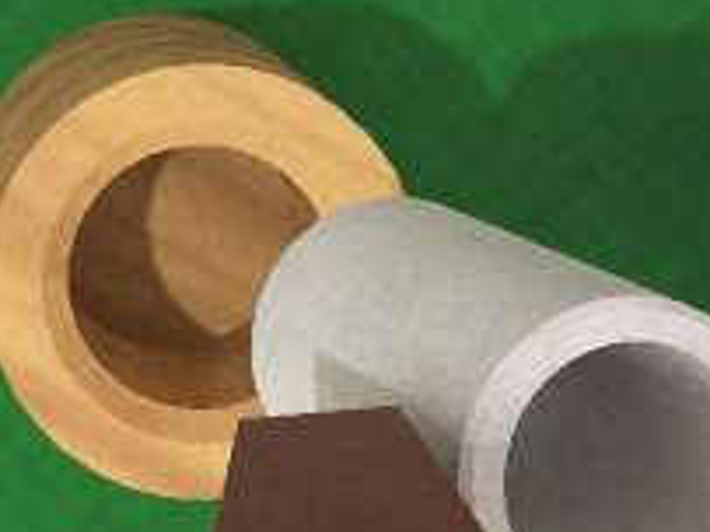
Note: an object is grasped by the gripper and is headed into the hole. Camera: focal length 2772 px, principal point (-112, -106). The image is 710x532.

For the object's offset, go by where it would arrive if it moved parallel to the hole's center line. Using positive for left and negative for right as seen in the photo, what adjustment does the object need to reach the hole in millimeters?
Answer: +7 mm
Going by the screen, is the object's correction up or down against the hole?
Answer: The correction is down on the screen.
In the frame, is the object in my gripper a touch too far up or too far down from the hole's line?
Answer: up
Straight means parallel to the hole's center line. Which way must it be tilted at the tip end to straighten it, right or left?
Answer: right
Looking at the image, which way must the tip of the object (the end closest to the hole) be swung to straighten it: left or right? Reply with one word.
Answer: right
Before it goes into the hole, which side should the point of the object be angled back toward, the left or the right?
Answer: It should be angled back toward the right.
